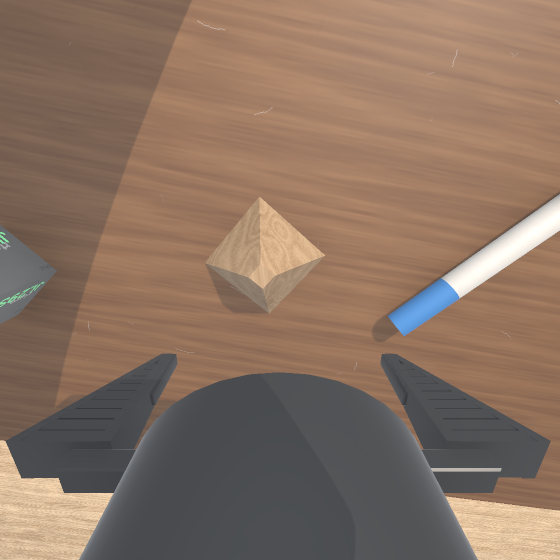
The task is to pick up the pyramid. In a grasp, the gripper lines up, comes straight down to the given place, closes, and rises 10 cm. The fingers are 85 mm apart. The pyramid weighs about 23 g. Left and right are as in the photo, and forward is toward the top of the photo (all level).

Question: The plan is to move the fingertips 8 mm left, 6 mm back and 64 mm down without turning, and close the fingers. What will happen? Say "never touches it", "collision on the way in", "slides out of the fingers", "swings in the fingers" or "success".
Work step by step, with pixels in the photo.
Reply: Open fingertips: (200, 306) and (334, 306)
Their height above the table: 9 mm
Way in: clear.
The fingers overlap it by 3 mm from their tips.
They meet a corner or a slope.
That's too steep for friction to hold.
Answer: slides out of the fingers

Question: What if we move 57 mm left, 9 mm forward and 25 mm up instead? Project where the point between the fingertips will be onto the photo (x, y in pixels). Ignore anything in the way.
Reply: (102, 383)

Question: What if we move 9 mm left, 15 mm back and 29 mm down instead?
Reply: (261, 350)
